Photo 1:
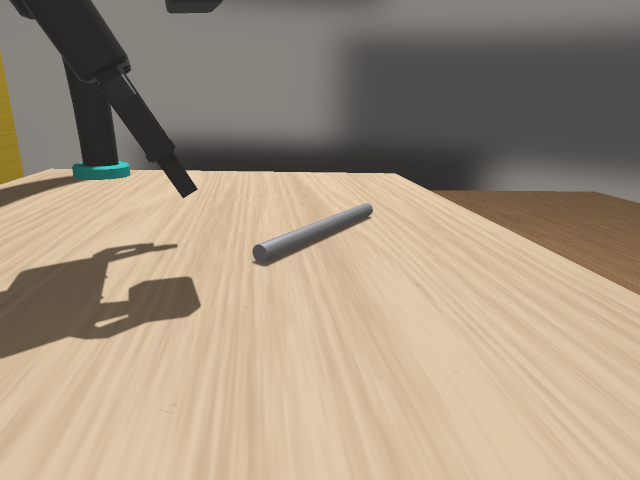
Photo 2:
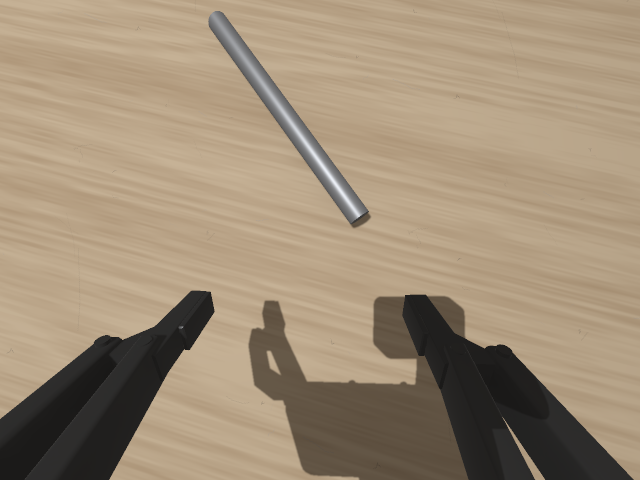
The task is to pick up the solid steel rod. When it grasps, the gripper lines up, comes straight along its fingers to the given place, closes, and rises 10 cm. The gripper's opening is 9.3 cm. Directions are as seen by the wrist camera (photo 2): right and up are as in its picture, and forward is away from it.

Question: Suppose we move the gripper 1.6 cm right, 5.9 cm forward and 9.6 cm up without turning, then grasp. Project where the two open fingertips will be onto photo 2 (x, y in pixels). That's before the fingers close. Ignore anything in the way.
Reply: [269, 149] and [397, 149]

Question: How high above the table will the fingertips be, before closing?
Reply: 2.1 cm

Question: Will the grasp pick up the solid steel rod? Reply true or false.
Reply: false
